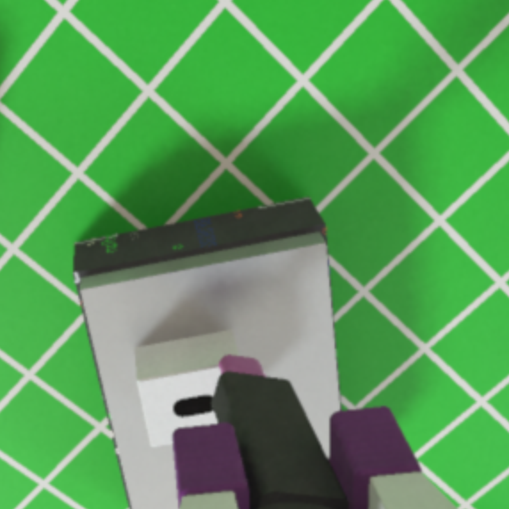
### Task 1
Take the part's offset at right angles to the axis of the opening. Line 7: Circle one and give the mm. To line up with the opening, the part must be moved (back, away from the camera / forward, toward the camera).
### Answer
Back, away from the camera, 7.1 mm
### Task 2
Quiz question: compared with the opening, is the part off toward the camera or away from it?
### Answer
Toward it
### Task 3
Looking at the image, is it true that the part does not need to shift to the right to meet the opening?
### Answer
Yes
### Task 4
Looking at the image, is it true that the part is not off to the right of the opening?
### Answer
No
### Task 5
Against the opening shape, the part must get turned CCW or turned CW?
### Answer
CCW
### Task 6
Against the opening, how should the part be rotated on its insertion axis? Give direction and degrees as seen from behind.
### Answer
Anticlockwise 22°
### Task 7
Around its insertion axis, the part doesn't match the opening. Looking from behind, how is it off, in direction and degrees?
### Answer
Clockwise by 22°
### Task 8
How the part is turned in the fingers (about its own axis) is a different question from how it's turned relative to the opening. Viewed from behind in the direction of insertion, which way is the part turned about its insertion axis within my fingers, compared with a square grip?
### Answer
Clockwise
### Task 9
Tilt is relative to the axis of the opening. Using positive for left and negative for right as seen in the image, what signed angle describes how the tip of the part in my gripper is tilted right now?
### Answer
3°
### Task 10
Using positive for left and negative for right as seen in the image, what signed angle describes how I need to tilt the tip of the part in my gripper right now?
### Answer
-3°
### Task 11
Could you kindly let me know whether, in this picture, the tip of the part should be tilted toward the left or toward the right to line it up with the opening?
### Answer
The tip should be tilted toward the right.
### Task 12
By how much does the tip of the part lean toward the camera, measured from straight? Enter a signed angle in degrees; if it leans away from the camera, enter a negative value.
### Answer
2°
